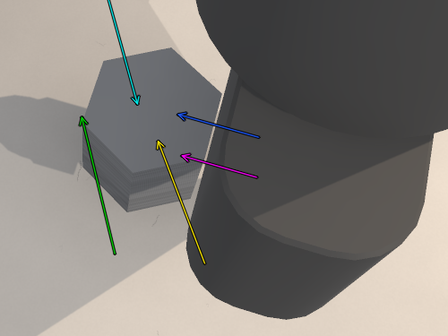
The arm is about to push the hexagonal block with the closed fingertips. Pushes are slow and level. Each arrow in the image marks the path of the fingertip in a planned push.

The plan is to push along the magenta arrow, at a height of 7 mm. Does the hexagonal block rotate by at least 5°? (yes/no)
no
